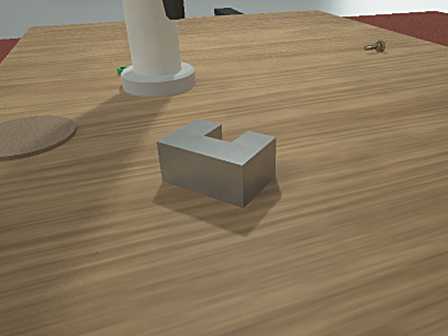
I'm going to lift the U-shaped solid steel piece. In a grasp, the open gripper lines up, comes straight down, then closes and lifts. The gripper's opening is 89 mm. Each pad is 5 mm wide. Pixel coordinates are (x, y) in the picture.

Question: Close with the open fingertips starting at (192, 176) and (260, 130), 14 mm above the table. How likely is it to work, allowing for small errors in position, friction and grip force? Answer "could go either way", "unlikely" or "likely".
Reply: could go either way
